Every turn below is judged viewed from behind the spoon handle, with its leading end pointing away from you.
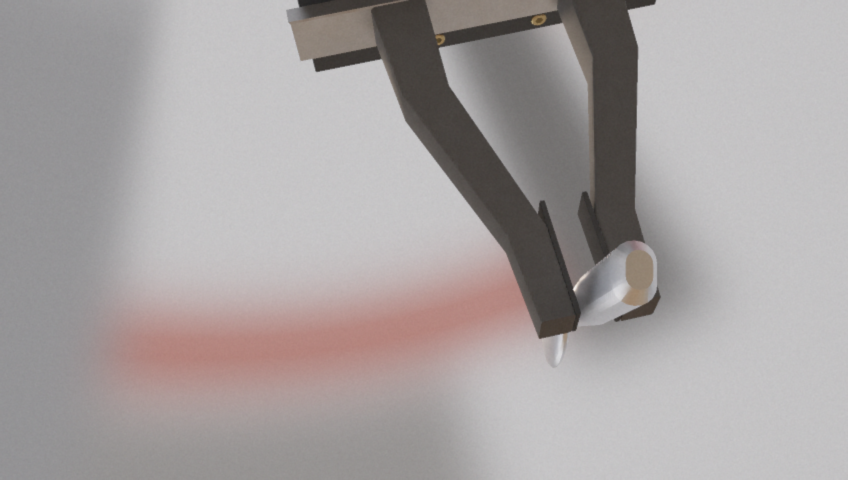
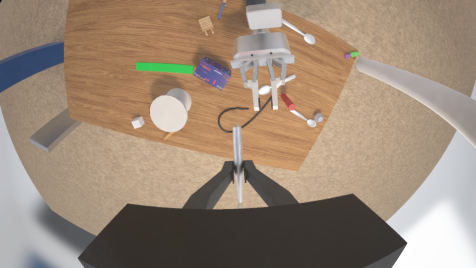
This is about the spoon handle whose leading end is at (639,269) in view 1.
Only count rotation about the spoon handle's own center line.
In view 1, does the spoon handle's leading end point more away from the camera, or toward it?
toward

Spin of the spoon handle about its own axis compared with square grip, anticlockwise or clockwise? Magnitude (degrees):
anticlockwise, 15.2 degrees
